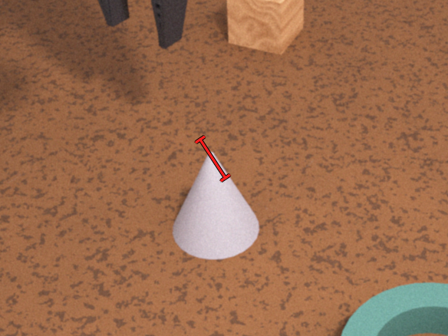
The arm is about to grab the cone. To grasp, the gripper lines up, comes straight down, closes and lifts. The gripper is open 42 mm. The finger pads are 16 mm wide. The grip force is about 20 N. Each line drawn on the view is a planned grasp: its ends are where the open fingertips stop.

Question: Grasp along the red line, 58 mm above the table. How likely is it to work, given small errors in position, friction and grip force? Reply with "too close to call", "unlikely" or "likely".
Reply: likely
